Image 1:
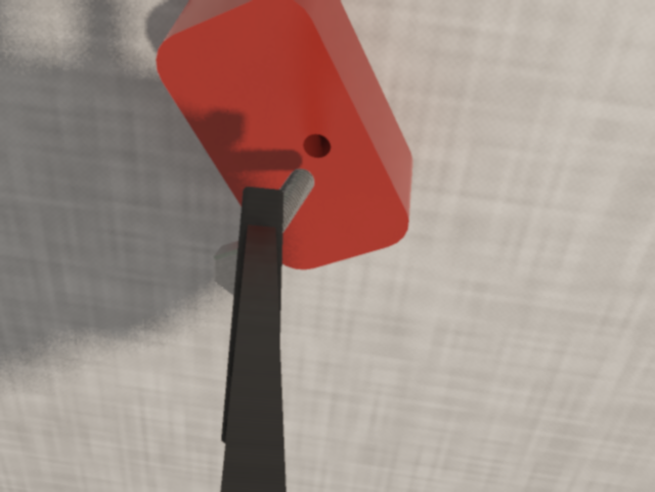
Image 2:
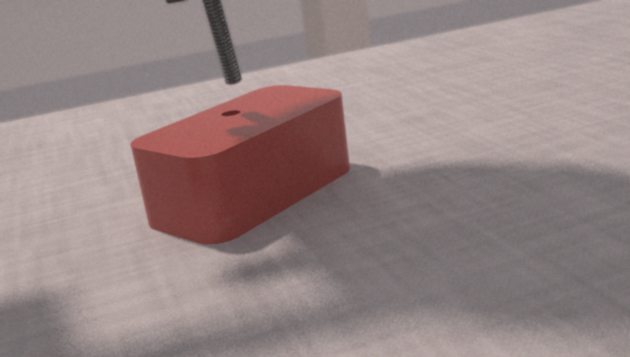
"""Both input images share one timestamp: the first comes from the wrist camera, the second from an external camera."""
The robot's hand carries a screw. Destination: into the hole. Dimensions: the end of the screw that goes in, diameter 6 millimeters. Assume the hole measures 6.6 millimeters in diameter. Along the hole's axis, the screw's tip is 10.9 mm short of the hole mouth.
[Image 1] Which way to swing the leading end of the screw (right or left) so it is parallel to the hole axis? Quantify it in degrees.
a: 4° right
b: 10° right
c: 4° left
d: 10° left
d

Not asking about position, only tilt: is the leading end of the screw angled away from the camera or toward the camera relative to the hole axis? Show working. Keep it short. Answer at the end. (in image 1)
Leading end at [302, 179]
10 mm back along its center line: [289, 199]
If it were straight, that would be at [295, 205]
The difference has a component of 4.1 px toward the camera
At about 3.73 px/mm, that's 4.1 / 3.73 = 1.1 mm
Its back end leans asin(1.1 / 10) = 6° that way, so its leading end points away from the camera
=> away

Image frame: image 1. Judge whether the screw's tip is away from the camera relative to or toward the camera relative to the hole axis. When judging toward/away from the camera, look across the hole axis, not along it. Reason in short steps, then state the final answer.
Image 1: leading end at [302, 179], hole at [316, 146]
Image 2: leading end at [233, 81], hole at [230, 113]
Let g be the gap along the axis, d the offset away from image 1's camera, and s the offset to the right in image 1
s ≈ -1.4 mm
In image 1 it looks 8.1 mm out along the axis: 0.54 g + 0.84 d + 0.01 s = 8.1
In image 2 it looks 10.2 mm out along the axis: 0.96 g + 0.02 d + 0.27 s = 10.2
Solving: g = 11.0 mm, d = 2.6 mm
=> away

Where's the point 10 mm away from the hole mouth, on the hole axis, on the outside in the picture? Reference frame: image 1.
[311, 169]

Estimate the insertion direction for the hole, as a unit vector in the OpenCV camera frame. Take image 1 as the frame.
[0.12, -0.62, 0.77]

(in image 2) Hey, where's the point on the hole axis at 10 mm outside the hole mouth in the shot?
[225, 84]

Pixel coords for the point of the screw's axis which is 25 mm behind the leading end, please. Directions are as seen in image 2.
[213, 9]

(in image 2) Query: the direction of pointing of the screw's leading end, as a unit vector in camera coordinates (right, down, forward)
[0.19, 0.82, 0.54]

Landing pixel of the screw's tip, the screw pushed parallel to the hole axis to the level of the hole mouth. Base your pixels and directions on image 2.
[239, 112]

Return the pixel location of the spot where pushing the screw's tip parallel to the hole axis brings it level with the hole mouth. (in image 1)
[308, 153]

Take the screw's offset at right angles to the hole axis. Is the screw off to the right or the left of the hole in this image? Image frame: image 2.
The right

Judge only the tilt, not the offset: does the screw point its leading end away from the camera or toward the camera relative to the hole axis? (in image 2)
away
